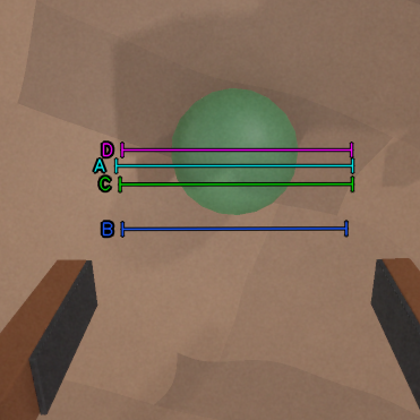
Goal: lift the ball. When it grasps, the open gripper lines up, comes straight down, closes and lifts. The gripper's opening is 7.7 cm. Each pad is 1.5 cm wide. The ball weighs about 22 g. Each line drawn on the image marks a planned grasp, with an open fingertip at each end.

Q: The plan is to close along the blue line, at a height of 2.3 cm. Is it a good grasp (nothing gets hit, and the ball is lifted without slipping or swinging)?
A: No.
